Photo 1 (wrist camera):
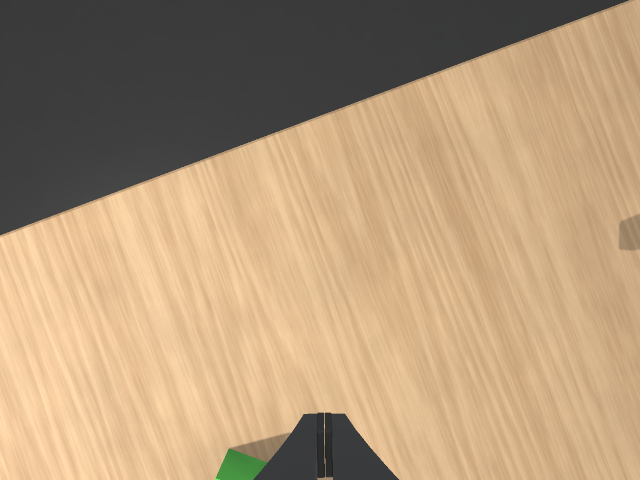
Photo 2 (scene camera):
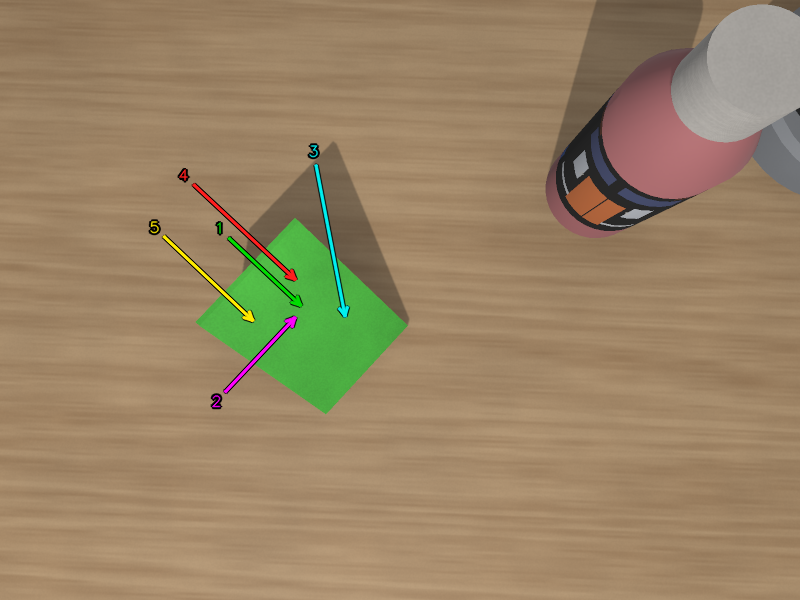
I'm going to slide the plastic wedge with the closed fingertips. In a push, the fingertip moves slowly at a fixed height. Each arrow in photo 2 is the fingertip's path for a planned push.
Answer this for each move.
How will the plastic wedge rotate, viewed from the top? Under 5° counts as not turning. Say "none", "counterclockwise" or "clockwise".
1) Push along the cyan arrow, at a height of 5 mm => clockwise
